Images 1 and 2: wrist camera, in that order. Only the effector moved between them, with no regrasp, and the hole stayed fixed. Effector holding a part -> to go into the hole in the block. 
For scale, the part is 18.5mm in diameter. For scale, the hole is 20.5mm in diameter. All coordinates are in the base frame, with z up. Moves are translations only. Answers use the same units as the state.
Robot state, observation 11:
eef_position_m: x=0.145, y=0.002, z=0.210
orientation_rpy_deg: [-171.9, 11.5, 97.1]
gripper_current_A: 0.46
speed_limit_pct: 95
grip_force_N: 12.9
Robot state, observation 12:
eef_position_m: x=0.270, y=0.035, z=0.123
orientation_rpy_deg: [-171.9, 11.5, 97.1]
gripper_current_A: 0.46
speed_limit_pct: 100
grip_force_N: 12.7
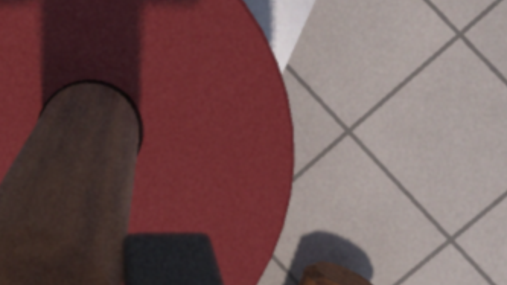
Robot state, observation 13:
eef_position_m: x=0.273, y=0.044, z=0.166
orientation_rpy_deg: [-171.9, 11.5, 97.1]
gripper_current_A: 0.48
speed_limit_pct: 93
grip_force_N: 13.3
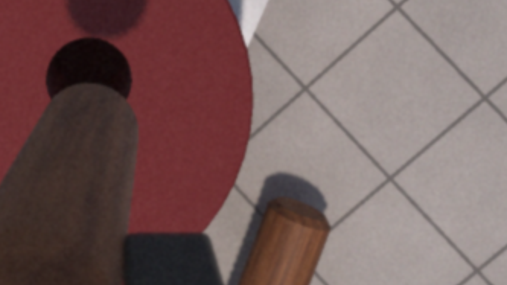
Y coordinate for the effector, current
0.044 m
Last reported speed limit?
93%
